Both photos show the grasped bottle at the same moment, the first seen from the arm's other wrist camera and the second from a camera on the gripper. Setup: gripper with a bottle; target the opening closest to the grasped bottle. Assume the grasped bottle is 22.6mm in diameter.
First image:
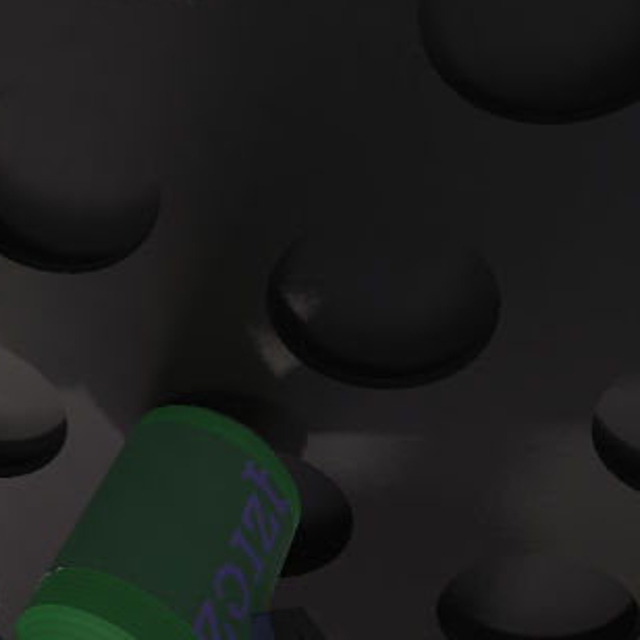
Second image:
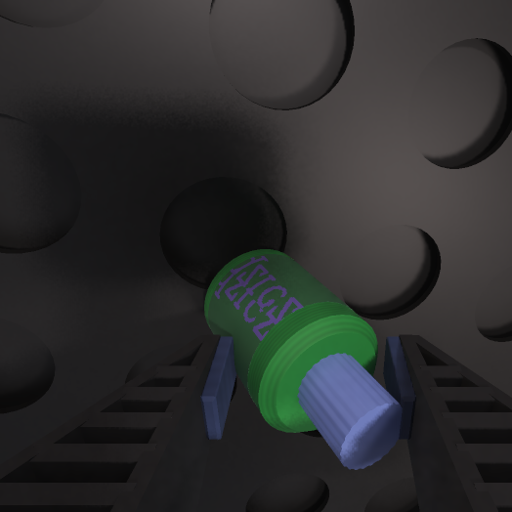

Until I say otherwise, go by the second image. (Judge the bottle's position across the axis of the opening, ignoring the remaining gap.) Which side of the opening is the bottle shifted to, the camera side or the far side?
The far side, 12.7 mm.
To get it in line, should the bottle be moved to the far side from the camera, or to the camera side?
To the camera side, 12.7 mm.
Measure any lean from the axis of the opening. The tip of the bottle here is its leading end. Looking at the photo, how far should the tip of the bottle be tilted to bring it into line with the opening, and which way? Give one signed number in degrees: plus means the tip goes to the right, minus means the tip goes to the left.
16.6°
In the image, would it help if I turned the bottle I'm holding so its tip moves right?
Yes
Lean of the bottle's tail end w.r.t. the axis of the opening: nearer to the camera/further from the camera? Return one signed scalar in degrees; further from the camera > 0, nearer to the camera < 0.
+1.3
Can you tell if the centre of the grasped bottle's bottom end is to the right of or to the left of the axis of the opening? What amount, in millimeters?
3.7 mm right
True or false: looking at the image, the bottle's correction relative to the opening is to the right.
False
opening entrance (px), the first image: x=254, y=514
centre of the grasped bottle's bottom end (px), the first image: x=218, y=465
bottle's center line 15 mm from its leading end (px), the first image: x=168, y=567
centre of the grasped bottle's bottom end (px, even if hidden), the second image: x=253, y=294
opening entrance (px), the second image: x=225, y=237
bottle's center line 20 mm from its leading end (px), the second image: x=296, y=344
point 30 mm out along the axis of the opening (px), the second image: x=235, y=318
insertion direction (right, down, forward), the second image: [-0.23, -0.43, 0.87]
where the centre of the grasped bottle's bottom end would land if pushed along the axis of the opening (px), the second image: x=251, y=287
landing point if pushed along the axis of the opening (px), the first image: x=221, y=445
